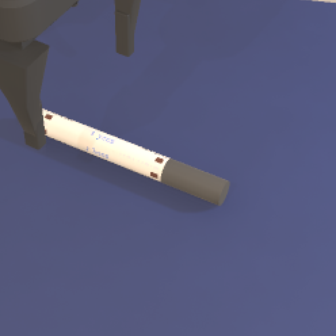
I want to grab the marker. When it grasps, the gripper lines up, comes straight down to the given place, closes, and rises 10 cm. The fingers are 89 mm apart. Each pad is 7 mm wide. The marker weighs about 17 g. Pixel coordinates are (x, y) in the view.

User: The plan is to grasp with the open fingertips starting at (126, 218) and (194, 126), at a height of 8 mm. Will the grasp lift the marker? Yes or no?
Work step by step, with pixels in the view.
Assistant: Way in: clear.
The fingers overlap it by 9 mm from their tips.
Width at the pads: 15 mm
Once gripped, the pads press on it about 5° from head-on.
Weight: about 17 g
Center of mass: (125, 154), 28 mm horizontally from the middle of where it's gripped
The pads can hold that.
Answer: Yes
